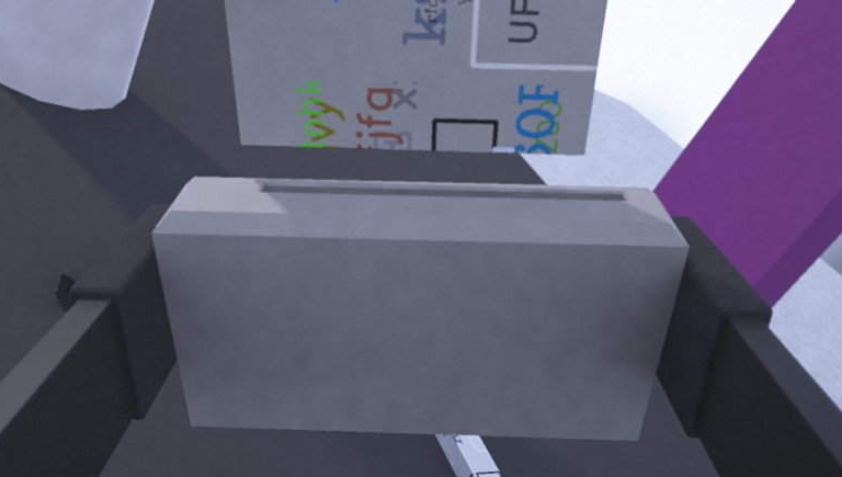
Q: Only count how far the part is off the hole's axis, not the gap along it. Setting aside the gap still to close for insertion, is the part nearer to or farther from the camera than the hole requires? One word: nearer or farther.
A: farther
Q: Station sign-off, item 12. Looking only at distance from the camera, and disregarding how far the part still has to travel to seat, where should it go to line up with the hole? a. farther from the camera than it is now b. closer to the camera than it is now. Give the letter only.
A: b
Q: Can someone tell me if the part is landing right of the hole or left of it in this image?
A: It's landing left of it.
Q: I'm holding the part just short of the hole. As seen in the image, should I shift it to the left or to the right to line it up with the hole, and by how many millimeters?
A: To the right, 5.1 mm
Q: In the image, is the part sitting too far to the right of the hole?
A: No
